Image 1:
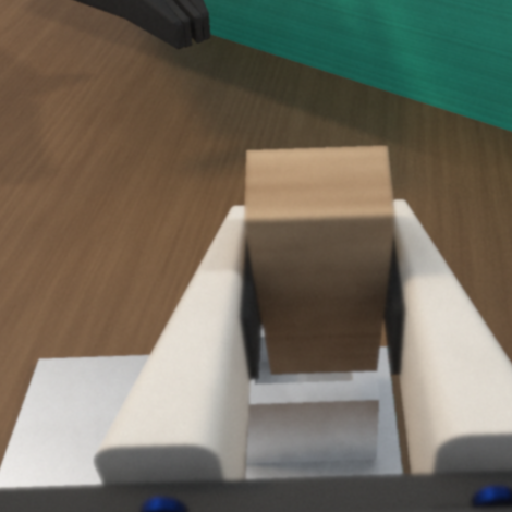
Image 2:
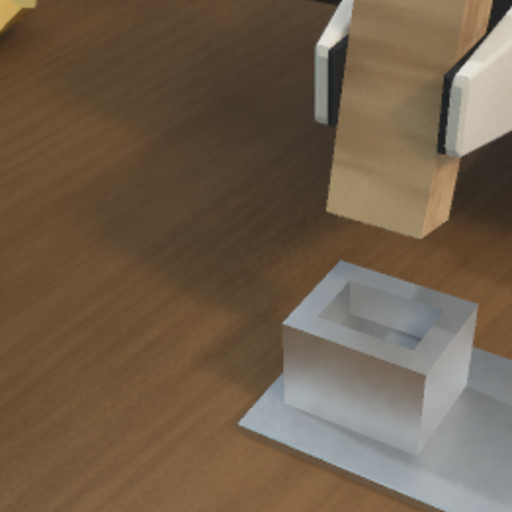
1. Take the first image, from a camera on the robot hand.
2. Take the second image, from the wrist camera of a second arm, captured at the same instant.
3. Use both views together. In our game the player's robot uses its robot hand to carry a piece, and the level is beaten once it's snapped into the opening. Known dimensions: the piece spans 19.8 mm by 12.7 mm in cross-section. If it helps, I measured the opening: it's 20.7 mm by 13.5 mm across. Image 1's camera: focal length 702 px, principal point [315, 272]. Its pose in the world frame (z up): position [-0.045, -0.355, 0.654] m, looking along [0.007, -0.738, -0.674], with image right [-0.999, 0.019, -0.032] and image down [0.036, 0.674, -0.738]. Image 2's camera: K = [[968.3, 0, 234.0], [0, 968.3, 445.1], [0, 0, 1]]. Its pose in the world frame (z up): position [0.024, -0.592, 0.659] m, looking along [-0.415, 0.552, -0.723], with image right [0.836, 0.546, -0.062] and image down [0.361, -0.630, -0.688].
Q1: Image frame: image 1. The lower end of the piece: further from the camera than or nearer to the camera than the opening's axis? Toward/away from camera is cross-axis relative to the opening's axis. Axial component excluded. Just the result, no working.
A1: Nearer

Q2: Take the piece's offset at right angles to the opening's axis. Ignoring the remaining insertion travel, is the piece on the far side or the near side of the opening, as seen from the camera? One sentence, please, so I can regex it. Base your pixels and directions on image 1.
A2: It is on the near side.
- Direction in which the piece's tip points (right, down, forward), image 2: [-0.07, 0.82, 0.57]
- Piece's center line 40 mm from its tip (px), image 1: [319, 213]
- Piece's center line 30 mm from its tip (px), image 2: [414, 52]

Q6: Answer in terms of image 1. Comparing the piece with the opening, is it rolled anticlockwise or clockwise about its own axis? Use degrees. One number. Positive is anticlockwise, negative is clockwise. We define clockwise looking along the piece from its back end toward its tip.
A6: 0

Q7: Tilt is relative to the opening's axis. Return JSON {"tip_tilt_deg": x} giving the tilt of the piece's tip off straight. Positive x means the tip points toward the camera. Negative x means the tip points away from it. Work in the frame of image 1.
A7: {"tip_tilt_deg": -14}

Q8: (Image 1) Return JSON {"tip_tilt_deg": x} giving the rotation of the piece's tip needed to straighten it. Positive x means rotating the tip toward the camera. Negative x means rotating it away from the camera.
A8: {"tip_tilt_deg": 14}
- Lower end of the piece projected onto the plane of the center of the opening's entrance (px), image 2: [383, 281]

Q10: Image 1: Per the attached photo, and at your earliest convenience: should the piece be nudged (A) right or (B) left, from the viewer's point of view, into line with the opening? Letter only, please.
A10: B

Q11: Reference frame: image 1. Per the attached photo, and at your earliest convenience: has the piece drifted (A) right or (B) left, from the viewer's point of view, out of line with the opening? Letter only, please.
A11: A
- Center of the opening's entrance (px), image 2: [380, 313]
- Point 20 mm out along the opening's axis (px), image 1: [299, 291]
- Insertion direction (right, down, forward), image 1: [0.03, 0.74, 0.67]
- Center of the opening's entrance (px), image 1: [303, 357]
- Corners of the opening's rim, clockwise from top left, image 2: [350, 280], [443, 310], [413, 350], [317, 316]
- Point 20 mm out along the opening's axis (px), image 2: [385, 227]
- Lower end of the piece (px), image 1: [323, 343]
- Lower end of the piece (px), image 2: [387, 216]
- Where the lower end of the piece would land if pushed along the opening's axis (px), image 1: [324, 392]

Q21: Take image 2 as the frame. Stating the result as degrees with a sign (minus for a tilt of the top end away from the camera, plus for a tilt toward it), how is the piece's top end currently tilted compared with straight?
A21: -13°

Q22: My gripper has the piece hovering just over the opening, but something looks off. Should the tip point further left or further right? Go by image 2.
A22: Further right.

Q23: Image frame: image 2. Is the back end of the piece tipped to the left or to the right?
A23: right
